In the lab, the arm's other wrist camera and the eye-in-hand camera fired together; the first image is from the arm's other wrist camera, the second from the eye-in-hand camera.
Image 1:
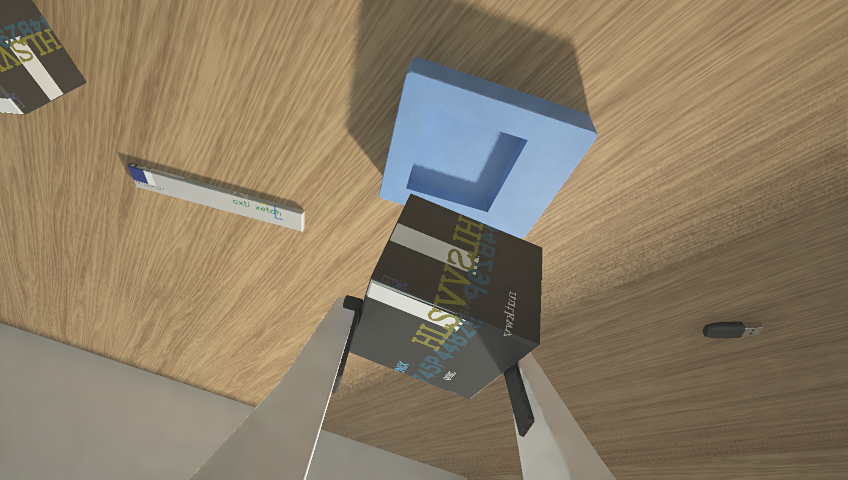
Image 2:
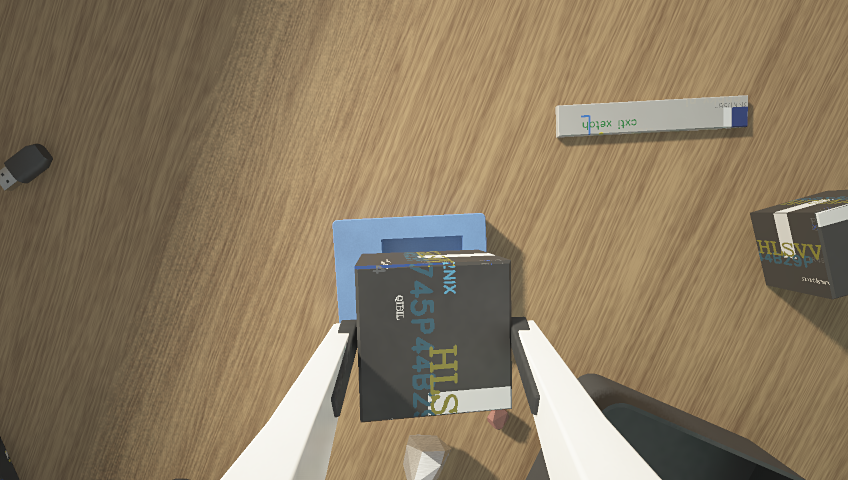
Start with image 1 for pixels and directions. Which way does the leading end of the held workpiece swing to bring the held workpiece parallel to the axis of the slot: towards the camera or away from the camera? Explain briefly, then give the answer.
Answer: If it were straight, the held workpiece would be seen about 50° from end-on
It's seen about 48° from end-on
Its tail end leans 50 - 48 = 2° towards the camera, so its leading end points away from the camera
=> Towards
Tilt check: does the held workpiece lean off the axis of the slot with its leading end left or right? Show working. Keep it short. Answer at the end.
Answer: Leading end at [453, 260]
30 mm back along its center line: [435, 324]
If it were straight, that would be at [447, 327]
The difference has a component of 12.1 px left
At about 2.97 px/mm, that's 12.1 / 2.97 = 4.1 mm
Its tail end leans asin(4.1 / 30) = 8° that way, so its leading end points right
=> Right
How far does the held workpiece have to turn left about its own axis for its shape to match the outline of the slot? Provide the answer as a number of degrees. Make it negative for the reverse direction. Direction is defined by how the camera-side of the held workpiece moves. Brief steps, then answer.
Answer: Across its leading end, its midline runs from [397, 237] to [507, 282]
Matched to the slot, that would run from [397, 238] to [508, 282]
So it's rolled about 1° right
=> 1
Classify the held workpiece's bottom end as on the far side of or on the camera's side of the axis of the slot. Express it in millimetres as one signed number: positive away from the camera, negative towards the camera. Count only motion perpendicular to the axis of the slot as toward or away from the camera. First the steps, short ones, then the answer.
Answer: Leading end at [453, 260], slot at [461, 166]
Gap along the axis ≈ 66.8 mm
Pushed straight in, it lands at [461, 164]
Its miss has a component of 1.8 px towards the camera
Scale that way ≈ 1.6 px/mm
Offset = 1.8 / 1.6 = 1.1 mm
=> -1.1
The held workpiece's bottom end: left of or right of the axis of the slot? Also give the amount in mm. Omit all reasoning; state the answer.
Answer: 0.4 mm left
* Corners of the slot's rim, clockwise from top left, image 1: [429, 108], [528, 140], [487, 212], [405, 188]
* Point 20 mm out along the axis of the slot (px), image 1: [459, 189]
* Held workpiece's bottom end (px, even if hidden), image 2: [422, 308]
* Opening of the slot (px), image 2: [423, 277]
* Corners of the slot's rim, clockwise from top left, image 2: [381, 239], [462, 235], [466, 315], [385, 319]
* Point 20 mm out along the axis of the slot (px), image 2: [423, 284]
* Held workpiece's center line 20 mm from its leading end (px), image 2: [428, 322]
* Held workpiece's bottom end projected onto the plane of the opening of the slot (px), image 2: [425, 279]
